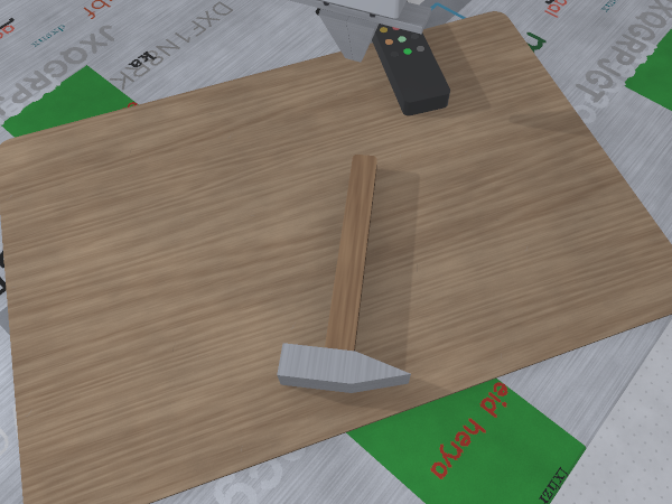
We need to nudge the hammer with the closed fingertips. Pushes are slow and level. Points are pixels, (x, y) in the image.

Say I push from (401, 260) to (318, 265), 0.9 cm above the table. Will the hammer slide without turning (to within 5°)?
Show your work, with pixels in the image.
In the image, it goes mostly left.
The center of mass is at (335, 354).
The push's line passes above the center of mass.
Pushing left, above the center of mass, turns it counterclockwise.
Answer: No.
